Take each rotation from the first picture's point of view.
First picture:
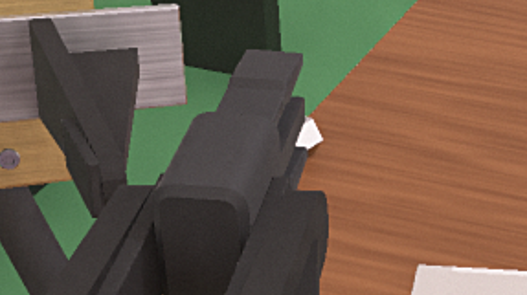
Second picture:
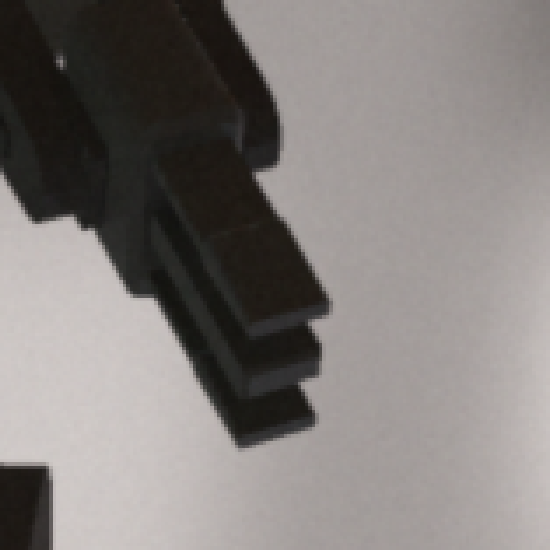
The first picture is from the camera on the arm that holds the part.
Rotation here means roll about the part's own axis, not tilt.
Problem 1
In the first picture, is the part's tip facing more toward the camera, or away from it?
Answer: Away
